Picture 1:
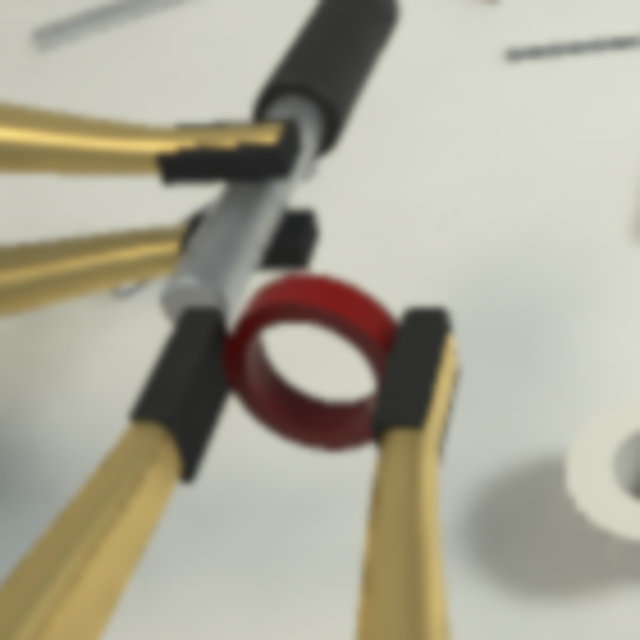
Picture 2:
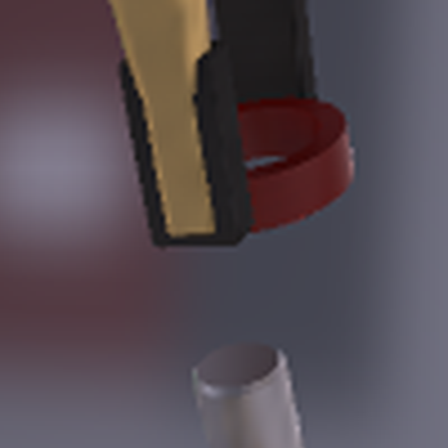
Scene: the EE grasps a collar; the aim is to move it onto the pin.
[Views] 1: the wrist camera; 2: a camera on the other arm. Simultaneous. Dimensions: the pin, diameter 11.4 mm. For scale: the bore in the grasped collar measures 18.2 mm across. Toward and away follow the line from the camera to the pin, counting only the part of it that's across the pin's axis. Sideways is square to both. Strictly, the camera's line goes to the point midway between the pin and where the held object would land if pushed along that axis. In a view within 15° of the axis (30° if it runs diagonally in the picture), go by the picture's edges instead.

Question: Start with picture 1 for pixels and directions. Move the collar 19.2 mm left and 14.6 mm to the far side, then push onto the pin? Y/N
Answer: No. Tilt the collar's rear end 4° right, pivoting on its leading end. Then make that move, and guide it straight on.
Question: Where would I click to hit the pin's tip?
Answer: [194, 312]
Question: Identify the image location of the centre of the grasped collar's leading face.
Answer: [325, 348]
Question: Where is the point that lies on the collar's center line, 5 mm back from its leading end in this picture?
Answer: [314, 370]
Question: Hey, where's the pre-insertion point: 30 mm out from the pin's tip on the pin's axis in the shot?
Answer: [127, 446]
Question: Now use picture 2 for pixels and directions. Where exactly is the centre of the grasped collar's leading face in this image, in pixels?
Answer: [260, 187]
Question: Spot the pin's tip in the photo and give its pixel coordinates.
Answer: [237, 364]
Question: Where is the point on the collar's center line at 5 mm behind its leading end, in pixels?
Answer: [253, 152]
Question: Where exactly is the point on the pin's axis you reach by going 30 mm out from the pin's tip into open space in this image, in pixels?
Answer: [191, 121]
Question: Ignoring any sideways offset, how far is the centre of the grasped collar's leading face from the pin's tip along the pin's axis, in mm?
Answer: 11.6 mm
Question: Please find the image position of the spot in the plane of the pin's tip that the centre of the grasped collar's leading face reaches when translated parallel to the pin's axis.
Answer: [273, 267]
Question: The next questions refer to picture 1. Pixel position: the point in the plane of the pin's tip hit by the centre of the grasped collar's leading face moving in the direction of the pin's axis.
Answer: [343, 298]
